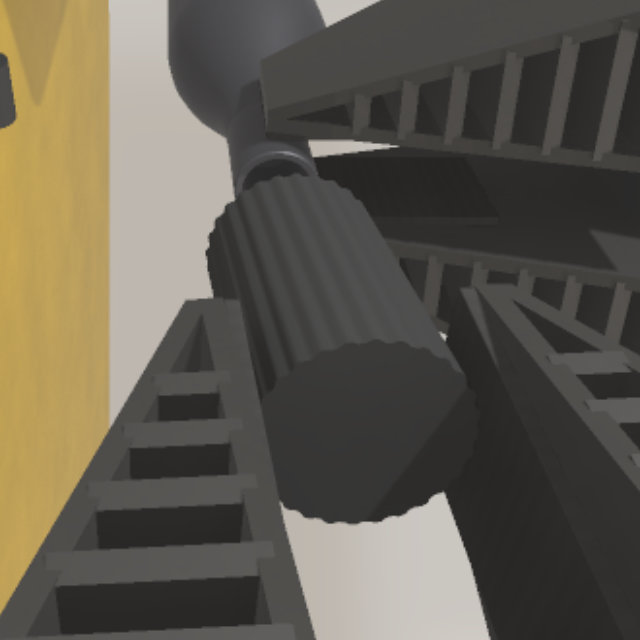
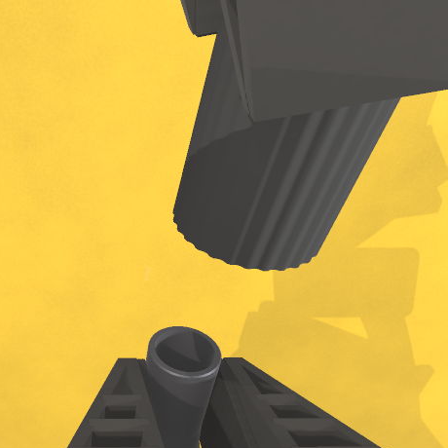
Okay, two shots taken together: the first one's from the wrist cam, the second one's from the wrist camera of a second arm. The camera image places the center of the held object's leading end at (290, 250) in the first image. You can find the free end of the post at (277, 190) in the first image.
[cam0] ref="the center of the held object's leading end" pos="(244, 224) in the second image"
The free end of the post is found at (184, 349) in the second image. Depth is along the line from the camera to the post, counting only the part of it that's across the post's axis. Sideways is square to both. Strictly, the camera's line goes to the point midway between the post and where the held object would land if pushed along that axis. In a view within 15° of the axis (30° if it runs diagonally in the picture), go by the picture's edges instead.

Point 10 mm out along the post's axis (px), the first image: (286, 233)
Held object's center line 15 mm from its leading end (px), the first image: (325, 339)
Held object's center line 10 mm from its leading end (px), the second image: (275, 142)
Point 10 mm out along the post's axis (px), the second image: (197, 294)
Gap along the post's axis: 19.7 mm
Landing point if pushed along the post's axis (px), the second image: (210, 345)
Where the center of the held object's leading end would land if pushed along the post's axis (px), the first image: (271, 160)
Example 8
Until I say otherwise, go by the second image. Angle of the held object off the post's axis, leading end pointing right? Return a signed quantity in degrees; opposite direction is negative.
-4
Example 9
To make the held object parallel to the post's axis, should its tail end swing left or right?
Left
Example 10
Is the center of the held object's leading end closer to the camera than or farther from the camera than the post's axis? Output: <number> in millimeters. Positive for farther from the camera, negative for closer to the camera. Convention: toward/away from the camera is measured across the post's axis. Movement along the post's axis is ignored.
2.2
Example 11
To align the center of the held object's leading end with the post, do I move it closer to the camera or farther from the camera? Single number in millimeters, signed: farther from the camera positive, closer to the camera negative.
-2.2
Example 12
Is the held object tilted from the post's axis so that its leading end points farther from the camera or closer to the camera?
Farther
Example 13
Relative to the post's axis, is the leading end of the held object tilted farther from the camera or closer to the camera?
Farther
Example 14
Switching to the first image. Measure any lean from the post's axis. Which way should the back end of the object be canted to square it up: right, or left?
It should be canted left.
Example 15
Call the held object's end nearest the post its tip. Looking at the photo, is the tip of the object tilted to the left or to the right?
To the left.
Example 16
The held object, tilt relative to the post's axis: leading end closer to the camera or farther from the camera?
Farther
